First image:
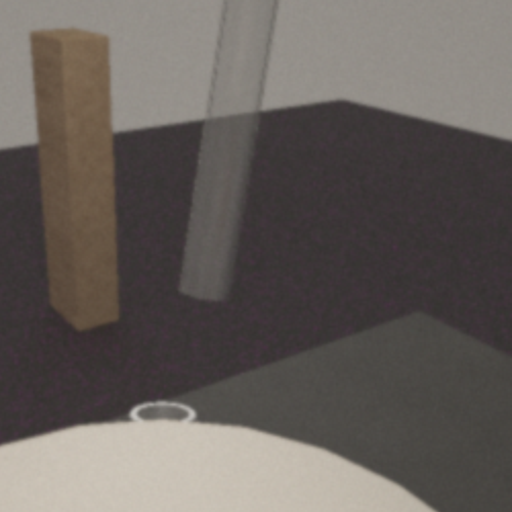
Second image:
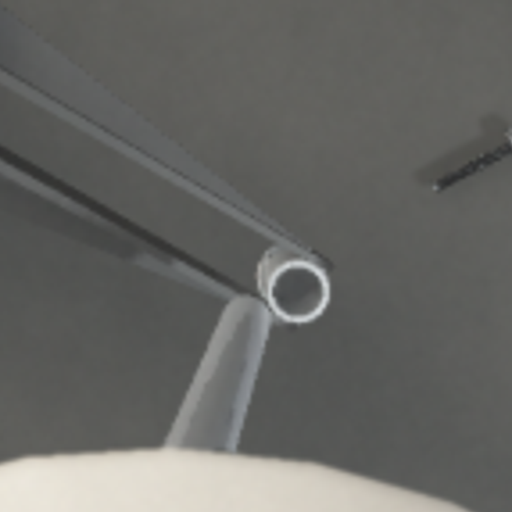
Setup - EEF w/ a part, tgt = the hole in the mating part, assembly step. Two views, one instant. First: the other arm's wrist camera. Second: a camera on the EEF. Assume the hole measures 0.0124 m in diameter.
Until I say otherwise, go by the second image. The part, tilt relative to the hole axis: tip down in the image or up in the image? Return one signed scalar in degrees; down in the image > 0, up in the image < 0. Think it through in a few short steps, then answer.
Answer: Tip at (246, 319)
50 mm back along its center line: (222, 385)
If it were straight, that would be at (251, 361)
The difference has a component of 24.8 px down in the image
At about 5.45 px/mm, that's 24.8 / 5.45 = 4.6 mm
Its back end leans asin(4.6 / 50) = 5° that way, so its tip points up in the image
=> -5
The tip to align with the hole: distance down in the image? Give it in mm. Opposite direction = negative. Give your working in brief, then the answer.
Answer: Tip at (246, 319), hole at (298, 291)
Gap along the axis ≈ 30.3 mm
Pushed straight in, it lands at (244, 300)
Its miss has a component of 8.6 px down in the image
Scale that way ≈ 4.09 px/mm
Offset = 8.6 / 4.09 = 2.1 mm
=> -2.1
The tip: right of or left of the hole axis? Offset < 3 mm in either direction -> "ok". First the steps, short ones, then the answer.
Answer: Tip at (246, 319), hole at (298, 291)
Gap along the axis ≈ 30.3 mm
Pushed straight in, it lands at (244, 300)
Its miss has a component of 53.3 px left
Scale that way ≈ 4.12 px/mm
Offset = 53.3 / 4.12 = 12.9 mm
=> Left
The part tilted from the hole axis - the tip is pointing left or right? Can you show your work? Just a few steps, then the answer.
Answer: Tip at (246, 319)
50 mm back along its center line: (222, 385)
If it were straight, that would be at (251, 361)
The difference has a component of 28.2 px left
At about 5.51 px/mm, that's 28.2 / 5.51 = 5.1 mm
Its back end leans asin(5.1 / 50) = 6° that way, so its tip points right
=> Right
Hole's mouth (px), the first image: (162, 413)
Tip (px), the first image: (204, 293)
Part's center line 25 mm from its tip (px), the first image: (223, 174)
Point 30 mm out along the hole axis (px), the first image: (164, 285)
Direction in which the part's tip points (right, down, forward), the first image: [-0.14, 0.97, 0.22]
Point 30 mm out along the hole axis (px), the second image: (305, 309)
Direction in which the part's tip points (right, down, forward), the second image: [0.12, -0.16, 0.98]
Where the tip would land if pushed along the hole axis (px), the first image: (201, 430)
